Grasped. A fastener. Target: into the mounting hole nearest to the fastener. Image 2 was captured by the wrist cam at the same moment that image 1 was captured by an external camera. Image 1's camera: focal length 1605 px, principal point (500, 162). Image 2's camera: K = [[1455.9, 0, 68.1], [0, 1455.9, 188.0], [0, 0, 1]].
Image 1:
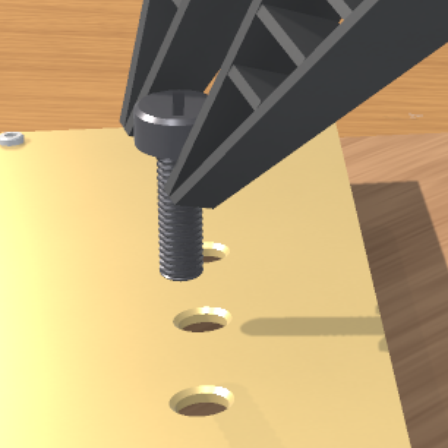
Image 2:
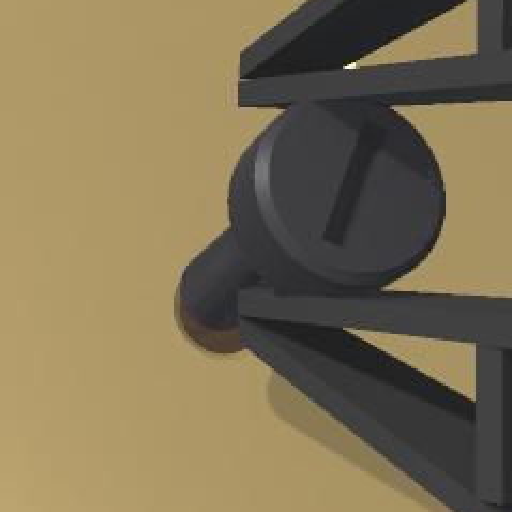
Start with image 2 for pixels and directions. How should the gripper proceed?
Swing the fastener's top 5.1° toward the top of the picture, pivoting on its tip. Move the fastener 3.2 mm to the right and 1.8 mm toward the top of the picture. Then push it straight in.
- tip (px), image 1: (181, 271)
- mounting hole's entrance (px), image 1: (202, 319)
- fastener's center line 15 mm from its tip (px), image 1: (179, 171)
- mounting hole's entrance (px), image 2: (223, 309)
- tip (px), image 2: (218, 291)
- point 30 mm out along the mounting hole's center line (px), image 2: (378, 147)
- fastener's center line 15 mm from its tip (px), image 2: (293, 232)
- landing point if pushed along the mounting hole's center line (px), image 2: (184, 329)
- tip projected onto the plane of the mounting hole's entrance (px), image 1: (185, 329)
